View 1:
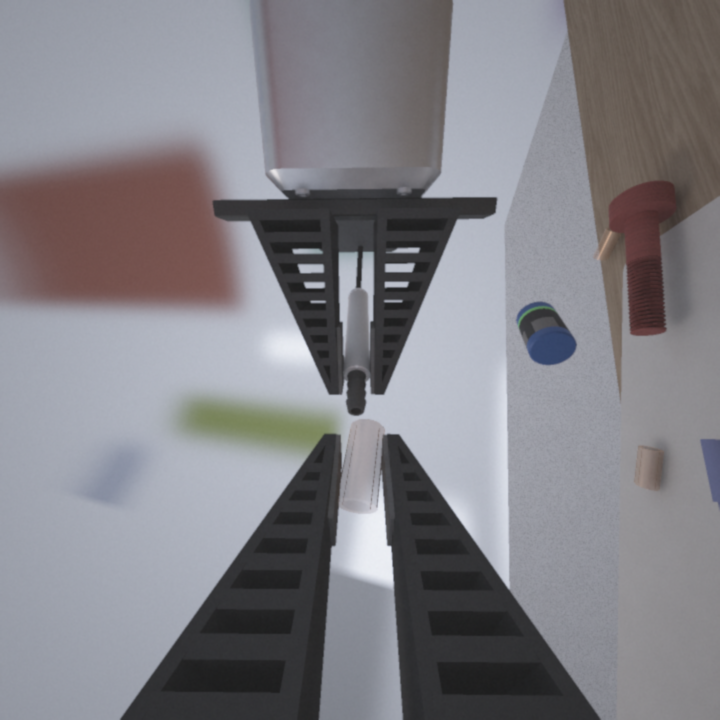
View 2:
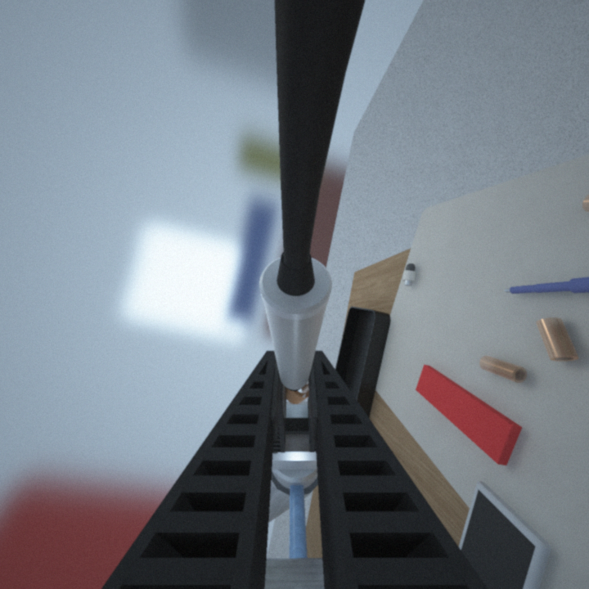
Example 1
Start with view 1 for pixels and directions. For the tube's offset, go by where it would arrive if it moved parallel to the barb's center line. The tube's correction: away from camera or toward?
Toward the camera.
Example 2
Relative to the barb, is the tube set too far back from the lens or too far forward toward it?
Too far back from the lens, 1.4 mm.
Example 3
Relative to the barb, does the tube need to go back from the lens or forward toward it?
Forward toward the lens, 1.4 mm.
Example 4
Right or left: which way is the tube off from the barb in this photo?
It's off to the right.
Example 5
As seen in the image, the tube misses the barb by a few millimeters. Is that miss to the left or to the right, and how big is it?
To the right, 4.9 mm
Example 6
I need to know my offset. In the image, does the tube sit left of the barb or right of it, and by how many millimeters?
Right of it, 4.9 mm
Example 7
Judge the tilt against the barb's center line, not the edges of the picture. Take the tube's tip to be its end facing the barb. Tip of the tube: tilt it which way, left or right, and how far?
8° to the left
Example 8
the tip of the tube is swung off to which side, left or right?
right
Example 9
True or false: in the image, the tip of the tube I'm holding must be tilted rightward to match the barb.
False
